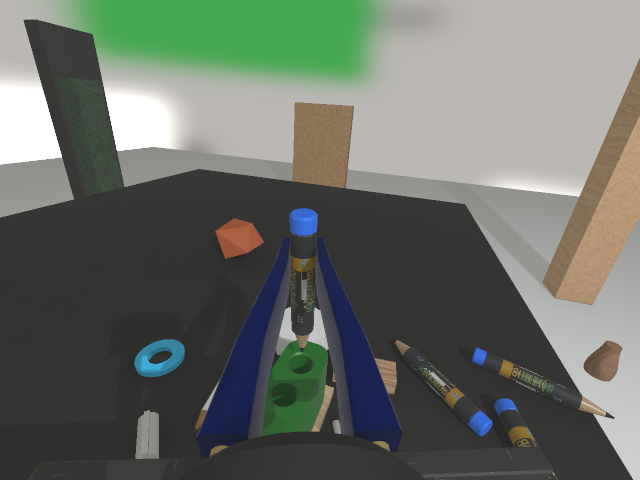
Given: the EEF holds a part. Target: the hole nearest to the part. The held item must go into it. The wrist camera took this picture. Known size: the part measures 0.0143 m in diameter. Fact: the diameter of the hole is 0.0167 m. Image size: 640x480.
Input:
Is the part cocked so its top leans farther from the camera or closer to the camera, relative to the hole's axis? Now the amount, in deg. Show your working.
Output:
Bottom at (302, 351)
50 mm back along its center line: (302, 292)
If it were straight, that would be at (305, 288)
The difference has a component of 4.0 px closer to the camera
At about 0.94 px/mm, that's 4.0 / 0.94 = 4.3 mm
Its top leans asin(4.3 / 50) = 5° that way, so its bottom points farther from the camera
Answer: 5° closer
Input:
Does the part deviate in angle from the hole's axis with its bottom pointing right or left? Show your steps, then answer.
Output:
Bottom at (302, 351)
50 mm back along its center line: (302, 292)
If it were straight, that would be at (305, 288)
The difference has a component of 2.5 px left
At about 1.67 px/mm, that's 2.5 / 1.67 = 1.5 mm
Its top leans asin(1.5 / 50) = 2° that way, so its bottom points right
Answer: right
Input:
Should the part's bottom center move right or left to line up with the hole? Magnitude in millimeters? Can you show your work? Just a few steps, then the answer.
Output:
Bottom at (302, 351), hole at (300, 362)
Gap along the axis ≈ 10.6 mm
Pushed straight in, it lands at (301, 362)
Its miss has a component of 0.9 px right
Scale that way ≈ 1.45 px/mm
Offset = 0.9 / 1.45 = 0.6 mm
Answer: 0.6 mm left
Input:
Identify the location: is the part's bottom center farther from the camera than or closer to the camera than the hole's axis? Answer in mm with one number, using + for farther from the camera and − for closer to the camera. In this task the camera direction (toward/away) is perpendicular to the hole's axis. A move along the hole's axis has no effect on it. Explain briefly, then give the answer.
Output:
Bottom at (302, 351), hole at (300, 362)
Gap along the axis ≈ 10.6 mm
Pushed straight in, it lands at (301, 362)
Its miss has a component of 0.1 px closer to the camera
Scale that way ≈ 1.14 px/mm
Offset = 0.1 / 1.14 = 0.1 mm
Answer: -0.1
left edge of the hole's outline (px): (288, 362)
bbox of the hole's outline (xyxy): [288, 353, 312, 372]
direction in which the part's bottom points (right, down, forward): [-0.04, 0.88, 0.48]
